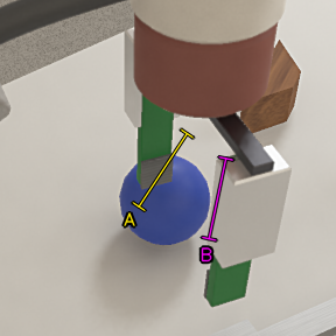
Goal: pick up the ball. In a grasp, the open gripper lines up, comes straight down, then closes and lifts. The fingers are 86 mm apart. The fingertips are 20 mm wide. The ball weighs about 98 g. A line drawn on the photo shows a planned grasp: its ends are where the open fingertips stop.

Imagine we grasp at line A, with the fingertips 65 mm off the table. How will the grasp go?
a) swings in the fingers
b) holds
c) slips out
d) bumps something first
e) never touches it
c
